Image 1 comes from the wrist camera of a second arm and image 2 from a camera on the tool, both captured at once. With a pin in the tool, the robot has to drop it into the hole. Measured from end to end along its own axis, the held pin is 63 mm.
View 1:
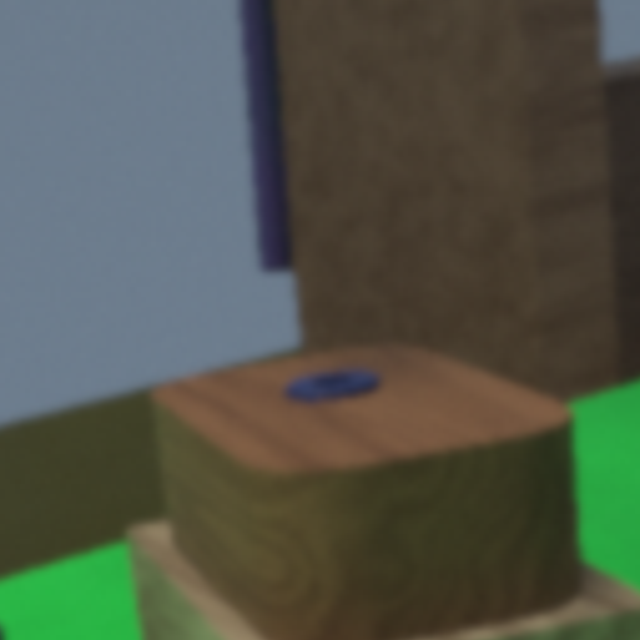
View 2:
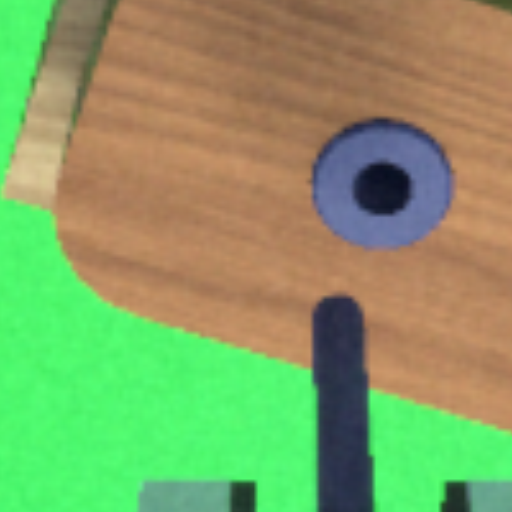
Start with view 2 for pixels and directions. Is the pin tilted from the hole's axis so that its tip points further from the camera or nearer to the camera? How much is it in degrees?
Further, 2°
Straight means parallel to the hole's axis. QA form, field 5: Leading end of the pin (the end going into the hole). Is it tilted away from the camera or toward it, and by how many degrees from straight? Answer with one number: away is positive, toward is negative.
2°
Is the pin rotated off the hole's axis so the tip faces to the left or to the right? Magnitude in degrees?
Left, 1°
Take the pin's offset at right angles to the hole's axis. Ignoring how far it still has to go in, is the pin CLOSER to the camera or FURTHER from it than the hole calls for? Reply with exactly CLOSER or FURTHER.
FURTHER
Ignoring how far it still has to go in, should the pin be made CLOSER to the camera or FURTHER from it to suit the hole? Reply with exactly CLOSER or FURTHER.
CLOSER
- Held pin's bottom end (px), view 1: (276, 271)
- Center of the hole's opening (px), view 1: (332, 380)
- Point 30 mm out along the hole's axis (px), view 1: (309, 154)
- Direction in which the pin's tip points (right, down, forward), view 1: [0.08, 0.94, 0.34]
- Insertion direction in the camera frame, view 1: [0.12, 0.93, 0.35]
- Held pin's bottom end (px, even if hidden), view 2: (338, 314)
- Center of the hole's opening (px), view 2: (382, 189)
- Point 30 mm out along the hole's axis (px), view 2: (389, 359)
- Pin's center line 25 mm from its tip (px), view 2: (344, 468)
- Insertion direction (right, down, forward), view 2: [0.05, -0.60, 0.80]
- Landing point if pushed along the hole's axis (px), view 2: (337, 230)
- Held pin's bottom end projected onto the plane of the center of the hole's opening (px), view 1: (289, 384)
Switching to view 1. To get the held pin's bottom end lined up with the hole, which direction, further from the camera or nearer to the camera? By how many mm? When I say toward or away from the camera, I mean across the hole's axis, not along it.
Nearer, 0.8 mm
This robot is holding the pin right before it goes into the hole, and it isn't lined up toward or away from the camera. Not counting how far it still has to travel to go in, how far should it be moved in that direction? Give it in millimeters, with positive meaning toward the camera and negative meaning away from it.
+0.8 mm
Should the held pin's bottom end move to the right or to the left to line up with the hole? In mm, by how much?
Right, 6.0 mm
